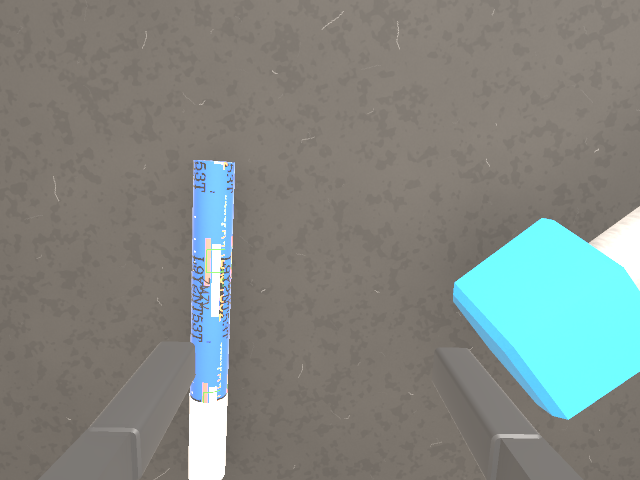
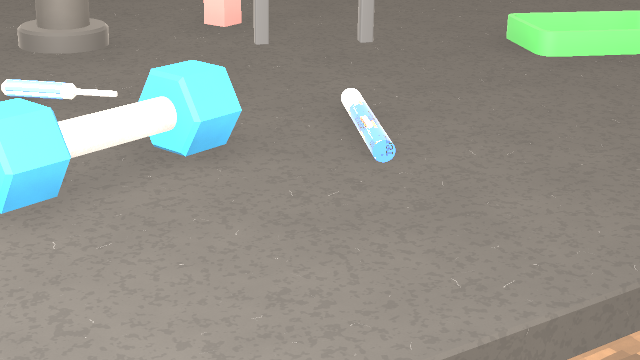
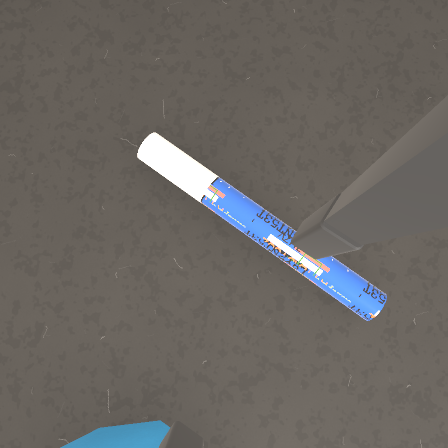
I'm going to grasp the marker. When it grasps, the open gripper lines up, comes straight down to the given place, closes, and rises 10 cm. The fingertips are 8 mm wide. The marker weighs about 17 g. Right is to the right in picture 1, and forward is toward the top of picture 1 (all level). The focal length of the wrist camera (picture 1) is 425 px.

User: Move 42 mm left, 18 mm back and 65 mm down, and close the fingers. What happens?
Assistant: It's held firmly, and lifts cleanly.

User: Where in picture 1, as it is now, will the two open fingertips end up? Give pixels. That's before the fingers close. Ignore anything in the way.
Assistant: (140, 329) and (290, 332)

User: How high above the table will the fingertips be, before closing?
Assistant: 8 mm

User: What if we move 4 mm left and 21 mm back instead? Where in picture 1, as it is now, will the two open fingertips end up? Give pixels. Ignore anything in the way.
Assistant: (186, 431) and (415, 434)
